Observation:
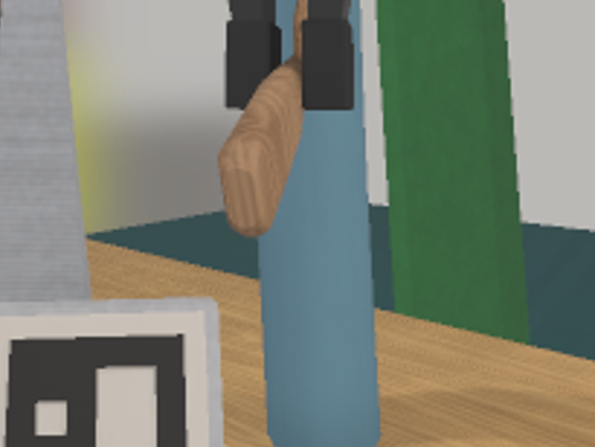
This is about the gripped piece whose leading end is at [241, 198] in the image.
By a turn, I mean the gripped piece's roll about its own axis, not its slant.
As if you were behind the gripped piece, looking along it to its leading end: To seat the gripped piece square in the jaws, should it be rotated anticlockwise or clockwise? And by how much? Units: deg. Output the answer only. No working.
Anticlockwise, 6 degrees

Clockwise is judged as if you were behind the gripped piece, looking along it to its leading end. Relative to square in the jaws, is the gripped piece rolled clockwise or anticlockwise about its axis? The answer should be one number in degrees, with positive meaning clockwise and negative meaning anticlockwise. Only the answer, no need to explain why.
6

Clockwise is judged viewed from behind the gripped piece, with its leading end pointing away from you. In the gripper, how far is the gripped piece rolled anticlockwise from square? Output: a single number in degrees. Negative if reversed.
-6

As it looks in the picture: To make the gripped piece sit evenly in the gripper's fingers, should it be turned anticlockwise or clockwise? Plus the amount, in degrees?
Clockwise, 6 degrees
